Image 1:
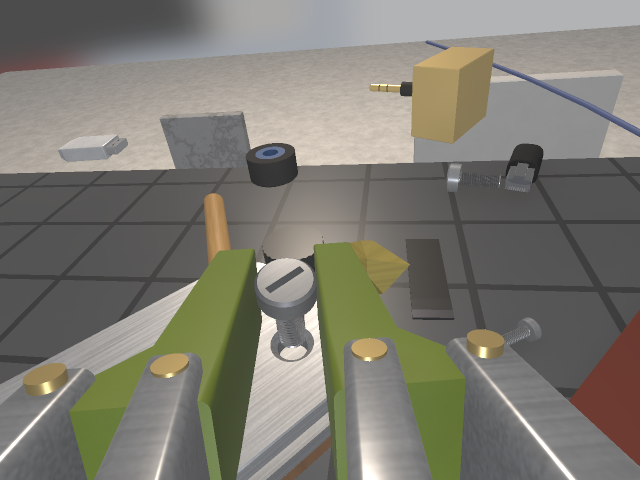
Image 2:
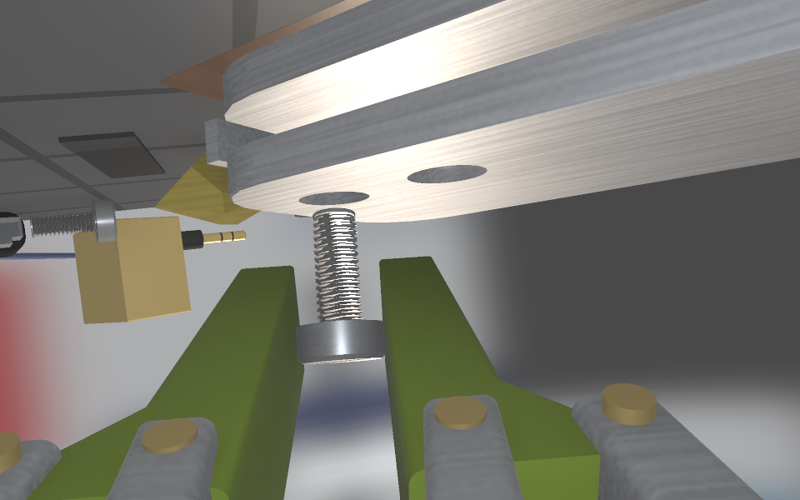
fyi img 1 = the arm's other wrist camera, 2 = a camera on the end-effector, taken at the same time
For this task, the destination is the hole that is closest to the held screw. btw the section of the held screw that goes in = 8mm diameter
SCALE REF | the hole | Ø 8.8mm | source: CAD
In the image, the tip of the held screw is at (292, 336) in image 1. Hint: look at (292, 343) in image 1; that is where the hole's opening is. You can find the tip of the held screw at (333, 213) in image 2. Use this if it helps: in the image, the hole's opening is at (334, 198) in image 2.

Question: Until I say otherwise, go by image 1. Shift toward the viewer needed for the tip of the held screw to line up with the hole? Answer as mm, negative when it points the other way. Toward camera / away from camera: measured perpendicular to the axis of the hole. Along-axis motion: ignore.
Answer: 0

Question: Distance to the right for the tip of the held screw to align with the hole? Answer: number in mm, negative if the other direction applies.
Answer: 0

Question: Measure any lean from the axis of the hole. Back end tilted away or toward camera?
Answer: toward

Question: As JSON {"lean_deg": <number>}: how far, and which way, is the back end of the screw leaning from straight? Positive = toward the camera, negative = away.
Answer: {"lean_deg": 7}

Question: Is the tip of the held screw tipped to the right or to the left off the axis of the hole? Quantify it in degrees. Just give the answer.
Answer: 0 degrees

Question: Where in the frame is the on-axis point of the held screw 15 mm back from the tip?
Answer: (288, 305)

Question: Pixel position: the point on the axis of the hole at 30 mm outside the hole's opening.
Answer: (282, 267)

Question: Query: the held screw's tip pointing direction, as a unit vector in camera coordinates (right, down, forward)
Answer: [0.01, 0.70, 0.72]

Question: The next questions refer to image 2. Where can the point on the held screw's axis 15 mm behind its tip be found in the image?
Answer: (338, 296)

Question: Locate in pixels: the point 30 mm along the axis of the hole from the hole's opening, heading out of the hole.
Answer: (346, 368)

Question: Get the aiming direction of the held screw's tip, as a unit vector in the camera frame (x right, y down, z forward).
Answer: [-0.07, -0.98, 0.21]

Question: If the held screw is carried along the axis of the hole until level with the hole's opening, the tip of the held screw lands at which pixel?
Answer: (332, 199)

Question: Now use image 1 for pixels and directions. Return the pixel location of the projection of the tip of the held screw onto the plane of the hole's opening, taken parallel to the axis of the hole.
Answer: (293, 342)
